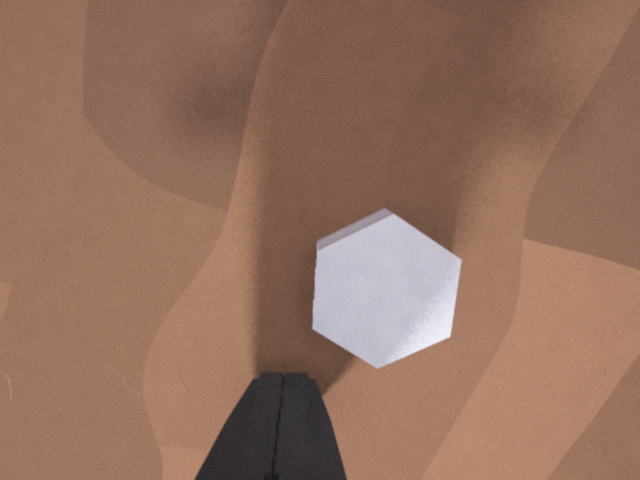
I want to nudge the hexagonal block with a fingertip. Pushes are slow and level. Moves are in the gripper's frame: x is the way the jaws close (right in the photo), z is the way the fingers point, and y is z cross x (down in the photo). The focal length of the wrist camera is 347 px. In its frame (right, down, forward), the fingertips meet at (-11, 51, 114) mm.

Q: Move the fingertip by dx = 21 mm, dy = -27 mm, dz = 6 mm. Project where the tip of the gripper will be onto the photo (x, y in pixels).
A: (351, 316)

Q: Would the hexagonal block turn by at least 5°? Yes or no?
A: No

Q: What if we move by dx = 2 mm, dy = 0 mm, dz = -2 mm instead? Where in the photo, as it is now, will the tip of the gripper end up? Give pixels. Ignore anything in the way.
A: (291, 399)

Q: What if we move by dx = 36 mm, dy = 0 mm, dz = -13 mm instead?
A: (402, 432)

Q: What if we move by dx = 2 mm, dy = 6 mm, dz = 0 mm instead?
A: (292, 408)
